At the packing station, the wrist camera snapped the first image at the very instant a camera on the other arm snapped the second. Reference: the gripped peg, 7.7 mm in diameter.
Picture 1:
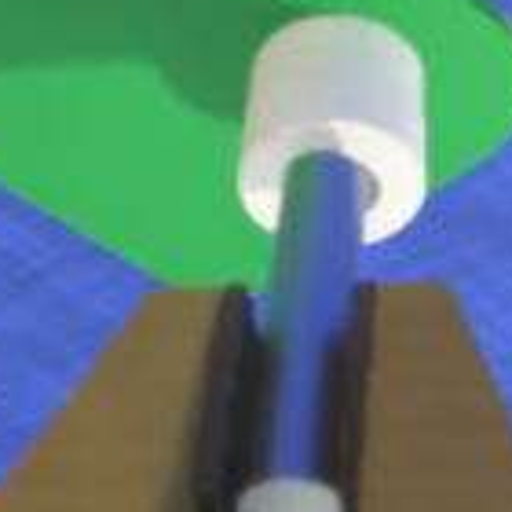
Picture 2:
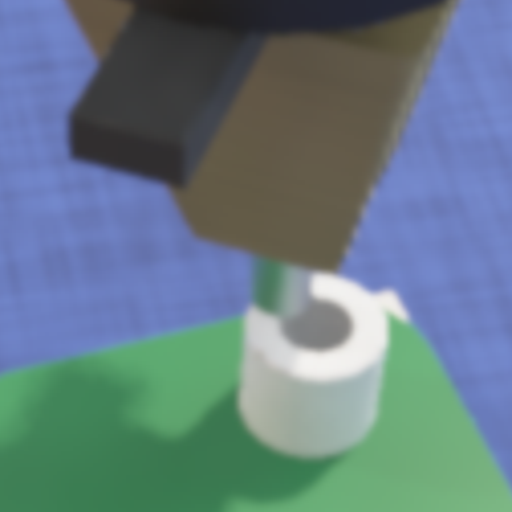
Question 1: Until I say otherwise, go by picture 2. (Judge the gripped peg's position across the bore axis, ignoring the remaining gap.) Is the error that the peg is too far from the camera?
Yes
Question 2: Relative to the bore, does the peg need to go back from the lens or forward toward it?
Forward toward the lens, 1 mm.
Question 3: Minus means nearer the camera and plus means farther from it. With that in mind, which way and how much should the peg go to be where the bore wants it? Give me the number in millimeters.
-1 mm
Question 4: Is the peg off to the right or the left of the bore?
It's off to the left.
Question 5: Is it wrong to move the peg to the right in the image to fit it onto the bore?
No
